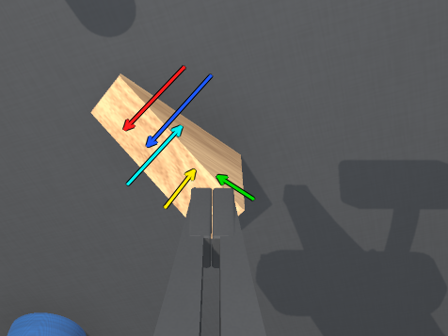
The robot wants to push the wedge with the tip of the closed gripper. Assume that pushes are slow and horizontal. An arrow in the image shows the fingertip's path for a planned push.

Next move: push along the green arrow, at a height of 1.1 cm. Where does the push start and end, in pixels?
From (253, 198) to (218, 176)

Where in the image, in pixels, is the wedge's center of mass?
(184, 160)

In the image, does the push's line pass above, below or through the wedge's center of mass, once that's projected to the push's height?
Through it

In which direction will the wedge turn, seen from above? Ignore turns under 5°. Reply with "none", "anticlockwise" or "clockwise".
none
